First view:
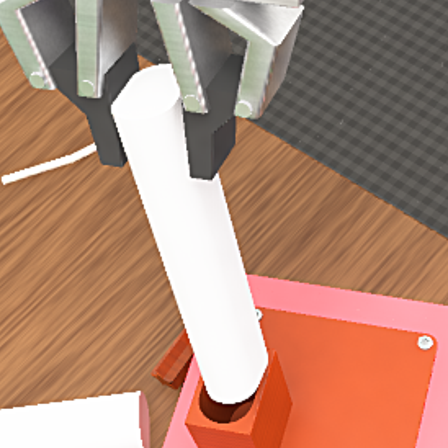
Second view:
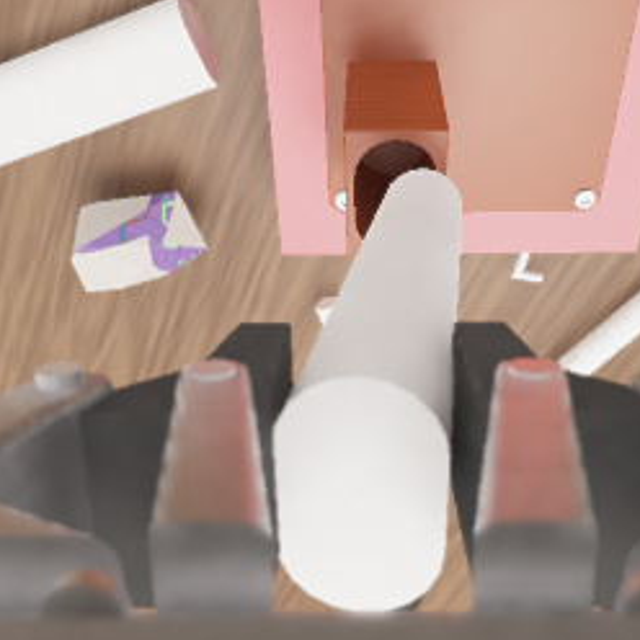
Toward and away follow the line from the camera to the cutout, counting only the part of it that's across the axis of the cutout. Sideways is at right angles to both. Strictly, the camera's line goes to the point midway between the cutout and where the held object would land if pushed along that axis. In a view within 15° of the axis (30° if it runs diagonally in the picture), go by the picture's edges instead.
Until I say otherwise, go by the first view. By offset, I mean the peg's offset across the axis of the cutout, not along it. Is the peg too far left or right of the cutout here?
right
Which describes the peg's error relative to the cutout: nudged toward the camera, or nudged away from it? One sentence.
It's nudged toward the camera.
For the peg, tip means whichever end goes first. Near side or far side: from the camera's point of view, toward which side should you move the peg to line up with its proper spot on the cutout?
Far side
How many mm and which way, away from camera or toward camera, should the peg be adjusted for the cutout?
4.5 mm away from the camera.
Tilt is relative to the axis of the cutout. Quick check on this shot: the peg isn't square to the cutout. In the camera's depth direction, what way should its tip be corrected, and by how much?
Away from the camera, 17°
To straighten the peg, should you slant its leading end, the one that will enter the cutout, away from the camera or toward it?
away
